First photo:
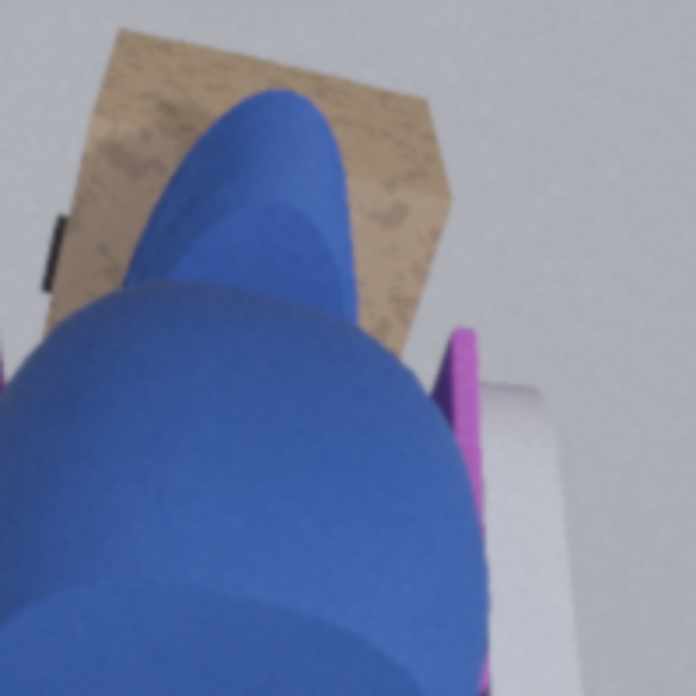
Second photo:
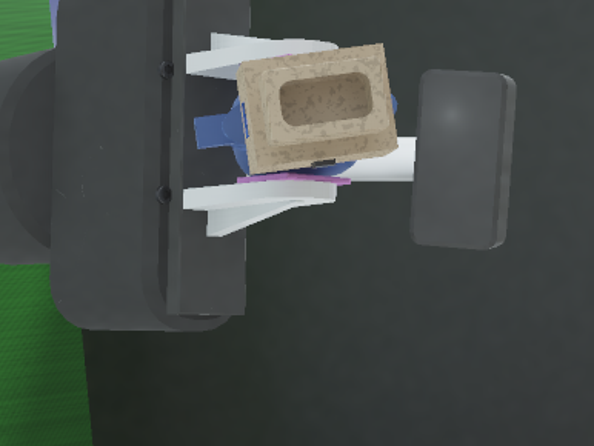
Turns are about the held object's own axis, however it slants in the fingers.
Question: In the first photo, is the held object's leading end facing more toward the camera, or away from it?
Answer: Away
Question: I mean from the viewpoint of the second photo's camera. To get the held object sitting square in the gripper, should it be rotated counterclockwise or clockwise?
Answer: Clockwise
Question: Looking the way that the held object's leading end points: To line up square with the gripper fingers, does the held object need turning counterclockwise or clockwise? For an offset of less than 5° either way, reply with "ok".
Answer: Counterclockwise
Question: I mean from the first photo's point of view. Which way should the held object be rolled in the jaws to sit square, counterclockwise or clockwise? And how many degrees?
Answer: 9° counterclockwise
